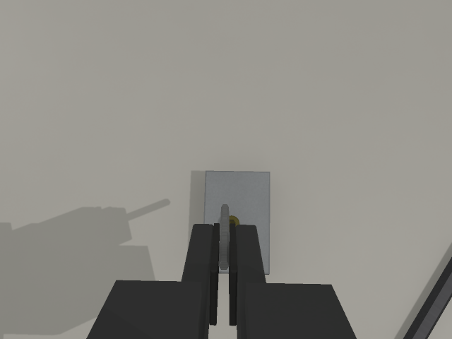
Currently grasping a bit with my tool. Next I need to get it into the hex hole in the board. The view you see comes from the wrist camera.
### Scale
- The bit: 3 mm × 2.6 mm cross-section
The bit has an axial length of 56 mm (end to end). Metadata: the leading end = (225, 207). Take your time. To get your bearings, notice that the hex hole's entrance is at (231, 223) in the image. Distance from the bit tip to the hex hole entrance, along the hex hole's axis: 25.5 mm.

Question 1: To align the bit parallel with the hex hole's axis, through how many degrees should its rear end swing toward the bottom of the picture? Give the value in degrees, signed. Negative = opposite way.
-26

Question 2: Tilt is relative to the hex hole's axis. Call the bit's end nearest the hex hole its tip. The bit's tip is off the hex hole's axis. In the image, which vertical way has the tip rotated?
Up

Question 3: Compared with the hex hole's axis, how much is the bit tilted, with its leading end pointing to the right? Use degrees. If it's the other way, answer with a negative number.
-1

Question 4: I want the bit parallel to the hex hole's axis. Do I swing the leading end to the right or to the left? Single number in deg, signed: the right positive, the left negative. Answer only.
1

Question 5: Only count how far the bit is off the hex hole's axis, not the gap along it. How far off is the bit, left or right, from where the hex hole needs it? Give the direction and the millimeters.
2 mm left

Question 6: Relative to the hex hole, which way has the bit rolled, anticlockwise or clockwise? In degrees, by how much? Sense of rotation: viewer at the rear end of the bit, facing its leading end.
Unclear from this view: somewhere between 8 degrees clockwise and 26 degrees anticlockwise. A closer look or another angle would help.

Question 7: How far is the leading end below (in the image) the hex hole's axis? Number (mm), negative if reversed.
-3

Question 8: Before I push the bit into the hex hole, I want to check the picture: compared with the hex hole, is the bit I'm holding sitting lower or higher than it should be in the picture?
higher

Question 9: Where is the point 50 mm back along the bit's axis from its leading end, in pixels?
(224, 257)

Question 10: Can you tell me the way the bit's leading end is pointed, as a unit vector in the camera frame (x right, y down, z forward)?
[0.01, -0.21, 0.98]

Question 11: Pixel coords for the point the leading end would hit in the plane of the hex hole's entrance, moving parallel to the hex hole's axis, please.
(226, 216)
